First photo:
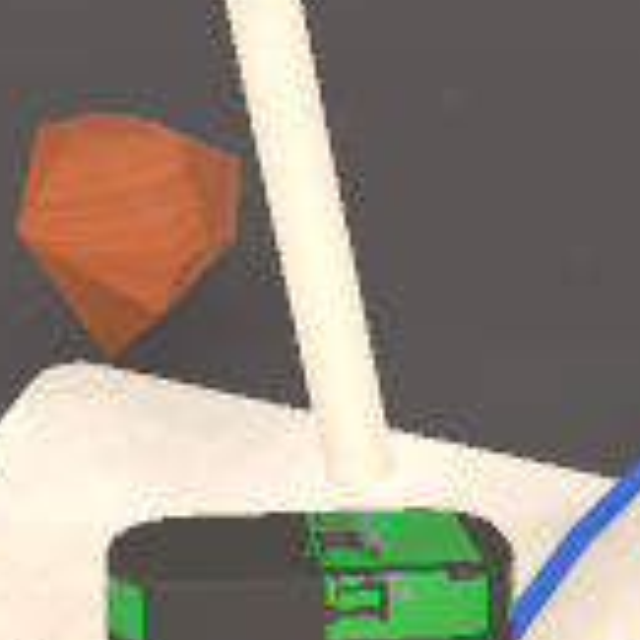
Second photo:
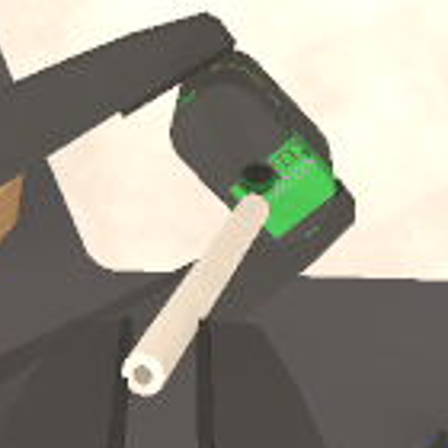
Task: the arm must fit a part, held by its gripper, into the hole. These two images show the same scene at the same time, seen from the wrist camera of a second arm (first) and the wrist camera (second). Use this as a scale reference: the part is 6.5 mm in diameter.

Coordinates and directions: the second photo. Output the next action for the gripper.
Swing the part's tail end 12.2° to the right and 5.1° away from the viewer, pivoting on its tip. Shift the part 0.07 cm to the right and 0.29 cm toward the viewer. Then guide it straight in.

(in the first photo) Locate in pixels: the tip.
[361, 472]

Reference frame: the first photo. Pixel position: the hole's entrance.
[340, 545]

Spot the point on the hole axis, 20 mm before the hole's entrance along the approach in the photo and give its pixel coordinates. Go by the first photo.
[340, 343]

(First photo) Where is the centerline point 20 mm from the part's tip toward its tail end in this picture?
[320, 274]

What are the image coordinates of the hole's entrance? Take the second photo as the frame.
[257, 180]

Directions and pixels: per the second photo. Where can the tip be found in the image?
[253, 209]

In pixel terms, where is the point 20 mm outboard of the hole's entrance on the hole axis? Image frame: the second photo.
[256, 222]

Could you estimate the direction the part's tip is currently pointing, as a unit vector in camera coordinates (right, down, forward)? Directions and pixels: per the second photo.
[0.27, -0.18, 0.95]

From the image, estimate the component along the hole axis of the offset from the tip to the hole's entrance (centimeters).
0.80

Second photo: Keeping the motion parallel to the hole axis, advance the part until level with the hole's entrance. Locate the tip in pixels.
[254, 192]

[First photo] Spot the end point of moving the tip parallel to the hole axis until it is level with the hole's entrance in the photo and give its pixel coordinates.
[360, 553]

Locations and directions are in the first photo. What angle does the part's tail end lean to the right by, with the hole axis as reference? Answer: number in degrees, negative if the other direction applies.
-11.2
